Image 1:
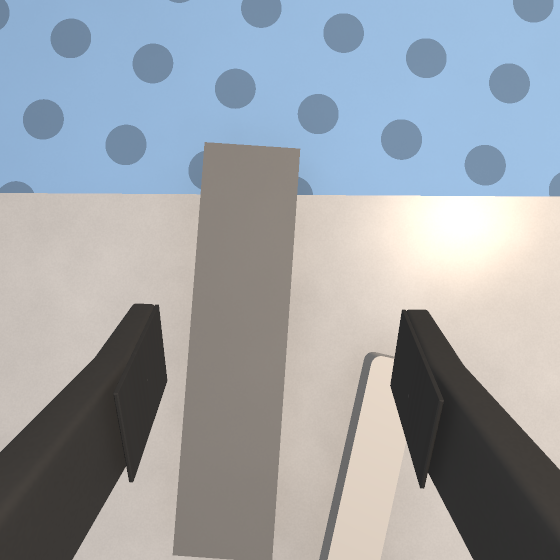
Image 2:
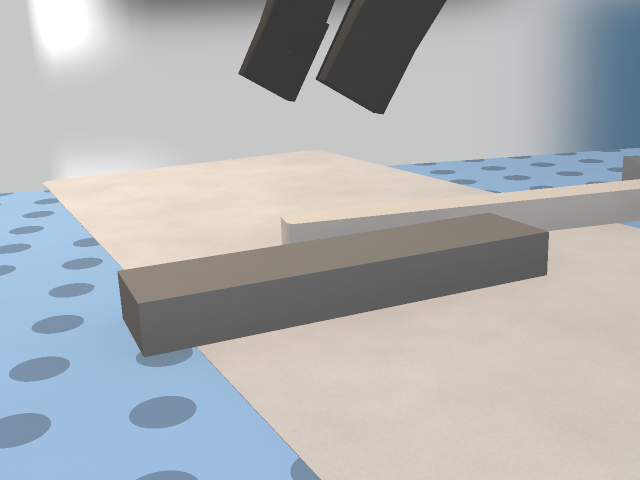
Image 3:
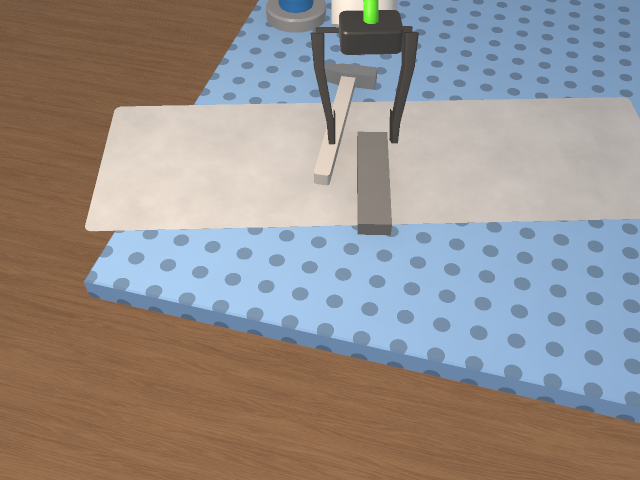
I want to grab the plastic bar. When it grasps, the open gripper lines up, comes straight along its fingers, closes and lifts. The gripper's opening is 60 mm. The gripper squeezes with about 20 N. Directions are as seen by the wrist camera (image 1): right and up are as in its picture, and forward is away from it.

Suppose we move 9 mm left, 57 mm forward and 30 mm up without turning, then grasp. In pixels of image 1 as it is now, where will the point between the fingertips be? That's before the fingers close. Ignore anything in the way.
(256, 246)

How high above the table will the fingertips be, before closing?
17 mm

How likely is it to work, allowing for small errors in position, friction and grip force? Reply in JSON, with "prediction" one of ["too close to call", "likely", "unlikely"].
{"prediction": "likely"}
